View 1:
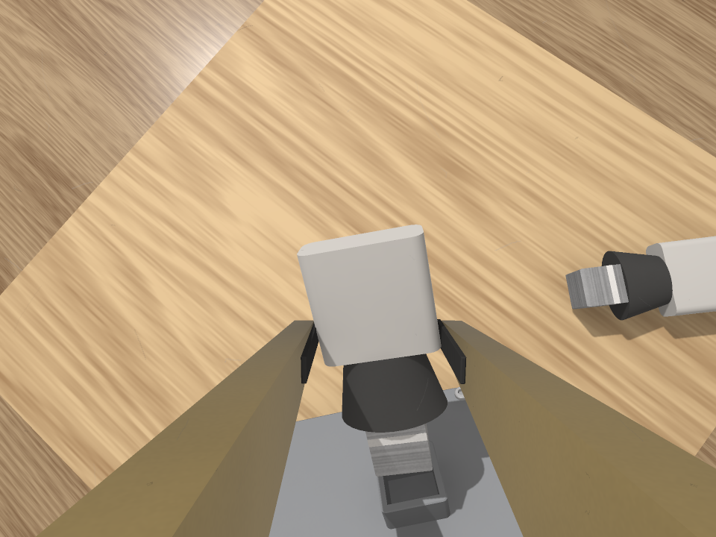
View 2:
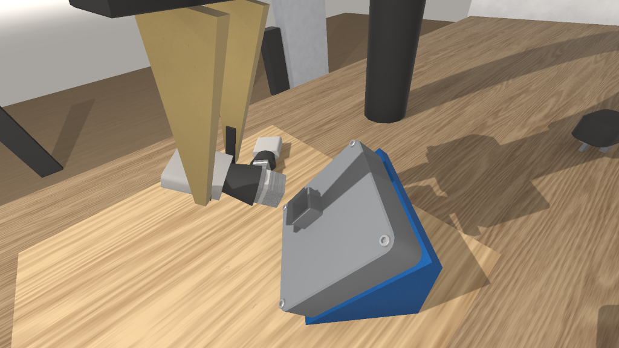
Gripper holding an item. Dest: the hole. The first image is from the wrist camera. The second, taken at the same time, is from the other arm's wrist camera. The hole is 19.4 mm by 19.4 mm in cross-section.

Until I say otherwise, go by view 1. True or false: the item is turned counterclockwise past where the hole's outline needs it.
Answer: False
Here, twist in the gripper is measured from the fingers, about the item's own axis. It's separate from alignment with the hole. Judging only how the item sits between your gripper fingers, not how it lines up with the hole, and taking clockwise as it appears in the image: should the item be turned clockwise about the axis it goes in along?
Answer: No
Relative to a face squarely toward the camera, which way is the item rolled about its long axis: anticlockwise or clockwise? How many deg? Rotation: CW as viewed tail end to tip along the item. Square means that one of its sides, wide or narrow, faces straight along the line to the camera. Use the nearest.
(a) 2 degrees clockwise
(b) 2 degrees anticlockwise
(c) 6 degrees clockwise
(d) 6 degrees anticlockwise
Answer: c
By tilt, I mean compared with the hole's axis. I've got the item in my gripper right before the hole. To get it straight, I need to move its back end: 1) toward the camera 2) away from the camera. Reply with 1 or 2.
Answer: 1
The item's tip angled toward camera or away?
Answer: toward
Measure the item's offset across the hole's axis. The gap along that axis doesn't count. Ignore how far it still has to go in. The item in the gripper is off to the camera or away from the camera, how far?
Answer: To the camera, 4 mm.
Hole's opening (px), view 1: (408, 474)
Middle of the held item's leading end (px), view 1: (403, 453)
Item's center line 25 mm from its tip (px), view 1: (391, 393)
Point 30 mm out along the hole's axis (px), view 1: (396, 428)
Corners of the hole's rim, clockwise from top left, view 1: (380, 456), (427, 446), (439, 494), (387, 504)
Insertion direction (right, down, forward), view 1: [0.20, 0.80, 0.57]
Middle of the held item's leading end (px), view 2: (281, 191)
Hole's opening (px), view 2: (299, 204)
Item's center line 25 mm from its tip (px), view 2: (249, 183)
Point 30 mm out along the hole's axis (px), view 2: (268, 189)
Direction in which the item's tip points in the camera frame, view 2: [0.92, 0.27, 0.28]
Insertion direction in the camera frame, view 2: [0.77, 0.44, 0.46]
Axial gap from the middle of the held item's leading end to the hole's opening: 21 mm
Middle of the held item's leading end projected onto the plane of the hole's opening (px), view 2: (302, 201)
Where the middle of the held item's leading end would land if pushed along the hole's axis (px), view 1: (411, 484)
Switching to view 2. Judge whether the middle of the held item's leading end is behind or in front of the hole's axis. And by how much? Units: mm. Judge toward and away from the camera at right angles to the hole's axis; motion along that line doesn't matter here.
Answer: 2 mm in front
